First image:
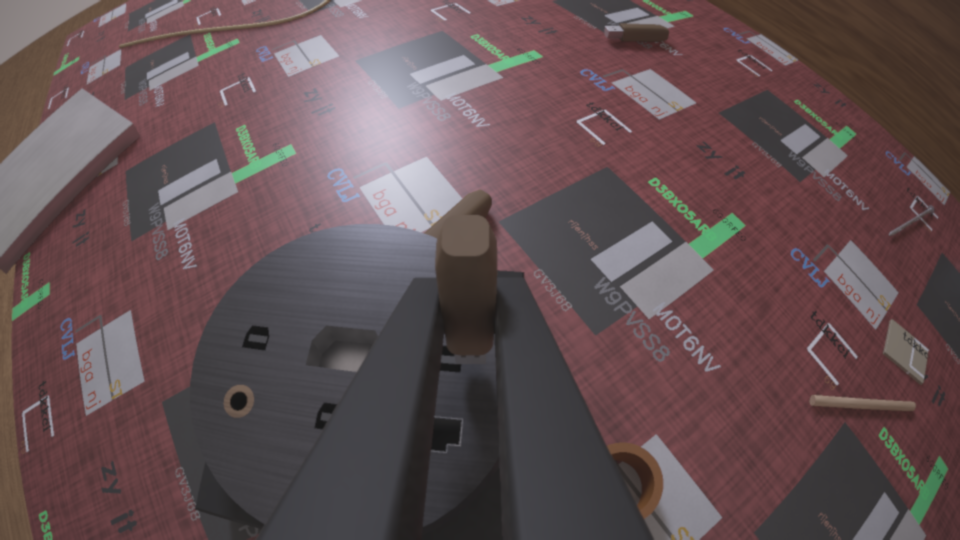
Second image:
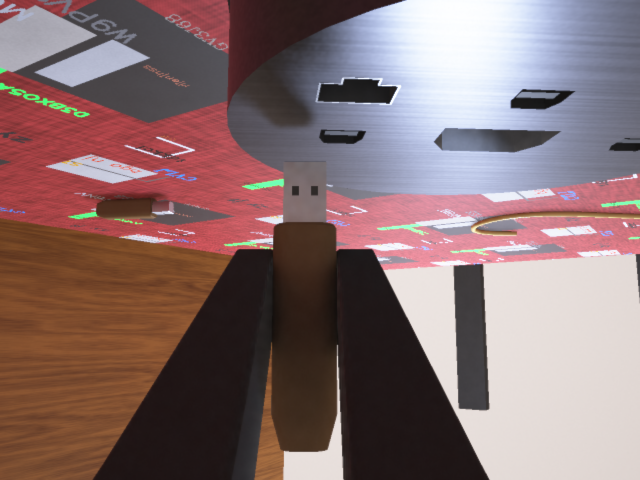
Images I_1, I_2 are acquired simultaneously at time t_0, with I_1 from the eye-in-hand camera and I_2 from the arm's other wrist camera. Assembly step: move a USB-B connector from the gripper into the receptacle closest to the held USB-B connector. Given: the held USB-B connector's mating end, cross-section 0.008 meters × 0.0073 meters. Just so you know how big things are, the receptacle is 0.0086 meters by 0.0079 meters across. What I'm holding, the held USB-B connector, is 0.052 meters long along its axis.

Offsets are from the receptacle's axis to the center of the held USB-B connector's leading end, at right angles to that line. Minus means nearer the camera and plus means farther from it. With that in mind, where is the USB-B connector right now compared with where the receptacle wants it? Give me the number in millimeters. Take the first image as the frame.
-1 mm

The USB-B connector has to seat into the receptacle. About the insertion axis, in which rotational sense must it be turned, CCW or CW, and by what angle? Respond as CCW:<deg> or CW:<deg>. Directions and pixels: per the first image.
CW:5

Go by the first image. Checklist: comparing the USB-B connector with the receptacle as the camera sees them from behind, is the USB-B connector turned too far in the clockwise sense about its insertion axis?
No

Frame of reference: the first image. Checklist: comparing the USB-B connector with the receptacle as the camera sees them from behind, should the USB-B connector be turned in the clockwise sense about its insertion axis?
Yes

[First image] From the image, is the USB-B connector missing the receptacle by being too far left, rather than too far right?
No

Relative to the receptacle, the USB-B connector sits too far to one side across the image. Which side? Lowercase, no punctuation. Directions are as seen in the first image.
right
